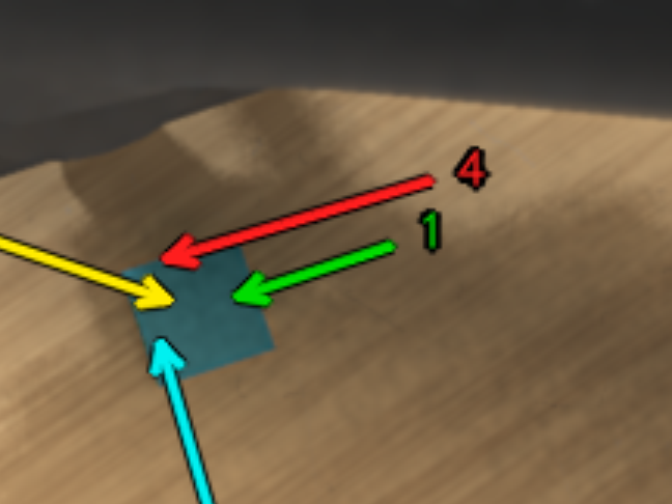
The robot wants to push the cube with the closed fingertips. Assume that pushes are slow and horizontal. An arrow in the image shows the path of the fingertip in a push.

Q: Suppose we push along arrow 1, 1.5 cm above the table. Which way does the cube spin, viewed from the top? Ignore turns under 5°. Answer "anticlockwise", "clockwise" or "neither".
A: neither
